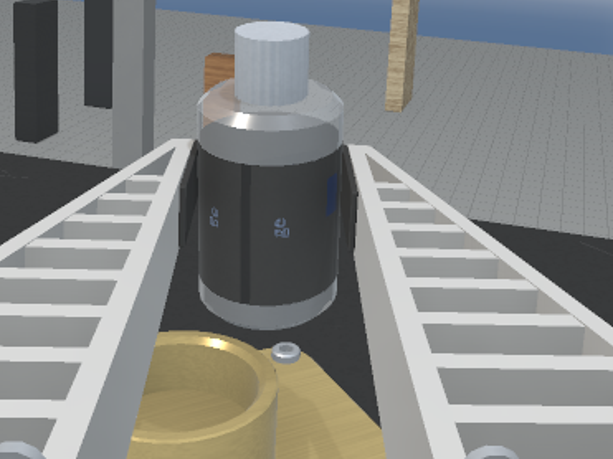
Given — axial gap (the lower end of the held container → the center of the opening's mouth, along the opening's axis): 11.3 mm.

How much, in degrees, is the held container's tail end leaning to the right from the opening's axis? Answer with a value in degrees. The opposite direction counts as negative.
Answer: -2
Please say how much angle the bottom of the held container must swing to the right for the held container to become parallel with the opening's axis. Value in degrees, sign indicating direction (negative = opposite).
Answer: -2
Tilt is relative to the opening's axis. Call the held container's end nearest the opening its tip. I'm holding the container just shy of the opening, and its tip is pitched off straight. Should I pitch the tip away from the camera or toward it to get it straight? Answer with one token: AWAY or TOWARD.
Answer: TOWARD
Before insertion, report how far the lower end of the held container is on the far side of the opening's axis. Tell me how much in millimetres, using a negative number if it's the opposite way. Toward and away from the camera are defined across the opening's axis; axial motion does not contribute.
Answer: 10.8
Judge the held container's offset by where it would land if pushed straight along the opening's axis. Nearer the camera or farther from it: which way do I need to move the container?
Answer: Nearer the camera.
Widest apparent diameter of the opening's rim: 167 px
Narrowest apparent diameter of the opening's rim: 89 px
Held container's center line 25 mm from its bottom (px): [270, 180]
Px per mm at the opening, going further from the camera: 3.0
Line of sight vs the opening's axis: 59 degrees
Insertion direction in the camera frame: [-0.06, 0.98, 0.21]
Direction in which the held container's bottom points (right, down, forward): [-0.04, 0.95, 0.30]
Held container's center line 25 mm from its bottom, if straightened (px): [273, 176]
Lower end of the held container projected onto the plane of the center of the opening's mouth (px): [266, 349]
